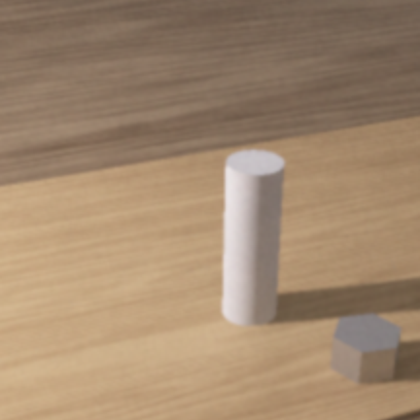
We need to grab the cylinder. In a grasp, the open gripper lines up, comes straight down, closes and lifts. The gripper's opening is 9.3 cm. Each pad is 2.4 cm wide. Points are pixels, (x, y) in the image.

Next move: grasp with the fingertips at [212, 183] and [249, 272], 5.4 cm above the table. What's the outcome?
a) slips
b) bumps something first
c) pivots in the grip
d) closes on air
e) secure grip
e
